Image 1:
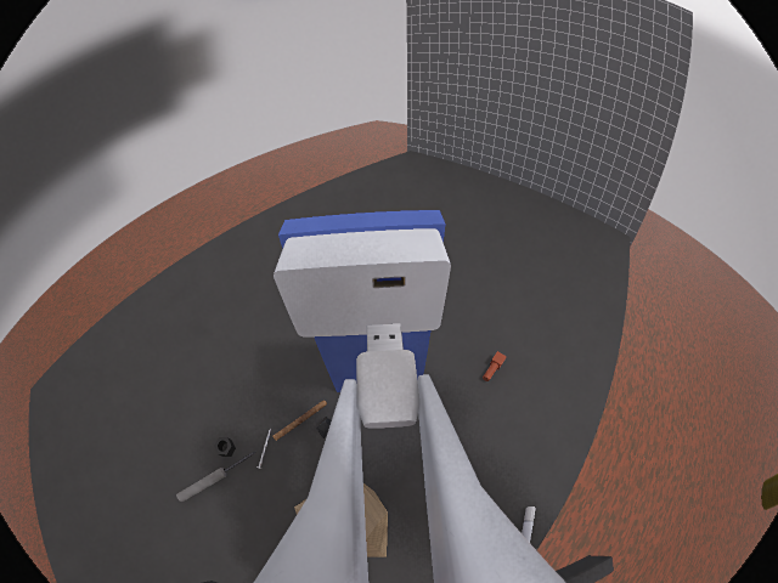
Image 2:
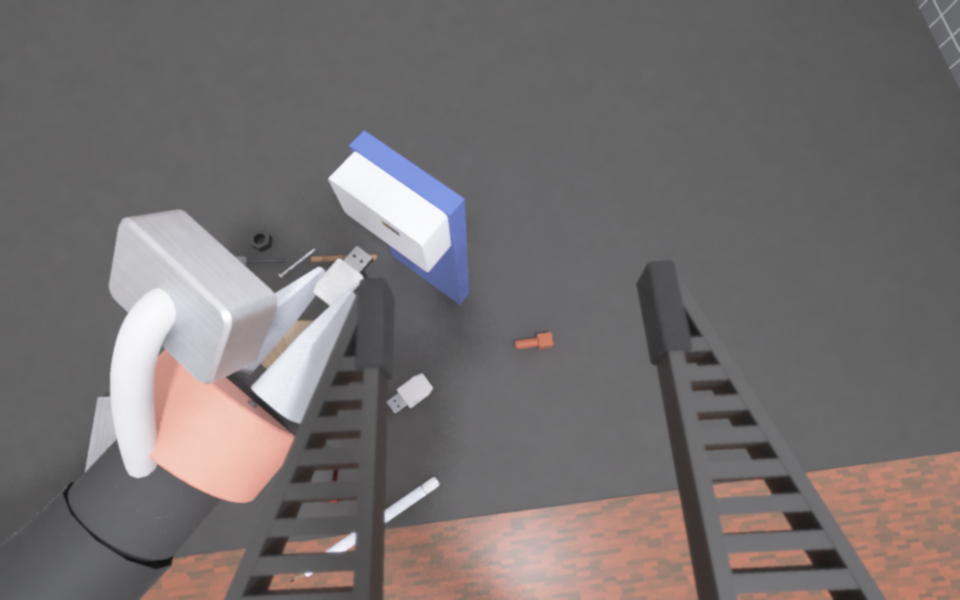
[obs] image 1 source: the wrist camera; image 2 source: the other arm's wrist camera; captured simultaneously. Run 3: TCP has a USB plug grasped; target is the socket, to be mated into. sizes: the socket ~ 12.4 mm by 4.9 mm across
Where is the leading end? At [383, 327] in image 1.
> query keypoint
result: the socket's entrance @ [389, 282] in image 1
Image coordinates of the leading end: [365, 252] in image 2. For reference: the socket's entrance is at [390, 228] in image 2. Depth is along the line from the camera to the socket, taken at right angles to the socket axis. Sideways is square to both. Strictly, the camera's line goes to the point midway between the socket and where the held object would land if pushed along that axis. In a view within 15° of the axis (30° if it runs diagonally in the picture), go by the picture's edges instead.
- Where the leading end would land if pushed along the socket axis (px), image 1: [381, 288]
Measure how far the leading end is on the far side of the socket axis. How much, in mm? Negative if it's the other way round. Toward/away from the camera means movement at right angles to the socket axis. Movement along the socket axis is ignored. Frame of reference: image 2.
5
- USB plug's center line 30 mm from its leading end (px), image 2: [330, 292]
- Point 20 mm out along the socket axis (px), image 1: [392, 321]
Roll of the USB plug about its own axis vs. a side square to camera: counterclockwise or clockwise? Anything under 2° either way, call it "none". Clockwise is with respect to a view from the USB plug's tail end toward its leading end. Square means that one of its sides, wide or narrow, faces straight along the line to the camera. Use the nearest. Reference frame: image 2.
Counterclockwise
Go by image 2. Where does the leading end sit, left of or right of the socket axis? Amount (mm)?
Left, 1 mm
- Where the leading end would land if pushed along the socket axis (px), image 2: [387, 228]
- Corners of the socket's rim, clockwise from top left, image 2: [381, 220], [398, 232], [399, 236], [383, 224]
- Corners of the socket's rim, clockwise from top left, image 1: [373, 278], [404, 276], [404, 285], [374, 287]
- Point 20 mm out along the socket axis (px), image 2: [368, 253]
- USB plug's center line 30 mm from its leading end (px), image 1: [388, 406]
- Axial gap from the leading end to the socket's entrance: 20 mm
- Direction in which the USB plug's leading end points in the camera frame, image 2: [0.60, -0.76, 0.25]
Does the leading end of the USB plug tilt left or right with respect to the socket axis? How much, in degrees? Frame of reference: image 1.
0°
